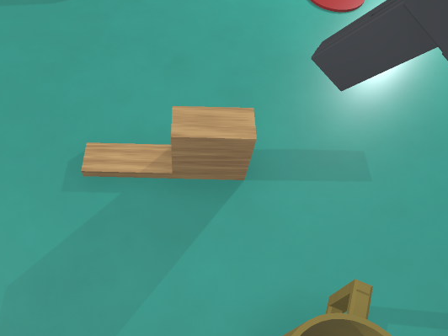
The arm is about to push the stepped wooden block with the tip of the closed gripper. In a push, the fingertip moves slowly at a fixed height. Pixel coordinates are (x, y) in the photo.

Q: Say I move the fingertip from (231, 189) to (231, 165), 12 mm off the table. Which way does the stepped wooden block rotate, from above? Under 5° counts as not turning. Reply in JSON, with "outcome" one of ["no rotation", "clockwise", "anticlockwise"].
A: {"outcome": "anticlockwise"}
